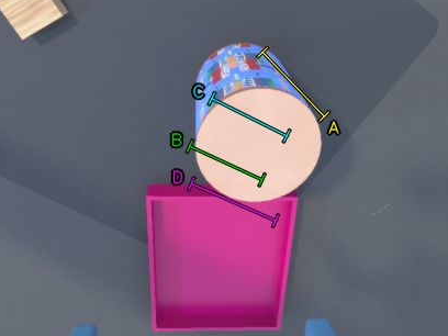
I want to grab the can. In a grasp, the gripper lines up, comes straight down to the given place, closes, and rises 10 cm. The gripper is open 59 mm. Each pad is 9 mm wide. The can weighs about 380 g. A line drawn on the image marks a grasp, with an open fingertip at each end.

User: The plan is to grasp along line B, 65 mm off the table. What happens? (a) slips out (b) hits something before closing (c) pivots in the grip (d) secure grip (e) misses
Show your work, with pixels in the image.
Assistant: Open fingertips: (189, 146) and (262, 179)
Way in: clear.
The fingers overlap it by 45 mm from their tips.
They meet a corner or a slope.
That's too steep for friction to hold.
Answer: a
